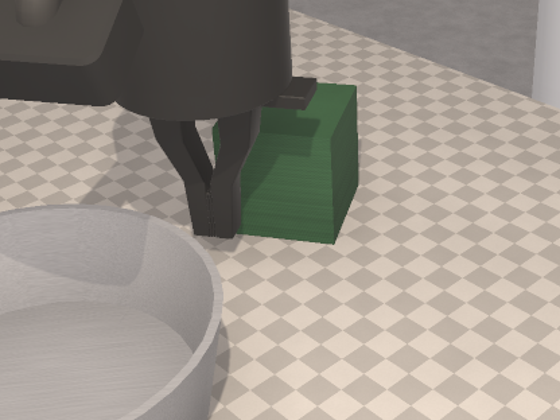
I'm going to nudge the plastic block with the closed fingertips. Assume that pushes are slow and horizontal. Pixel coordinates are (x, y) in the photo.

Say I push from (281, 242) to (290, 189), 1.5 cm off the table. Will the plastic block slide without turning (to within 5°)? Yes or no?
Yes
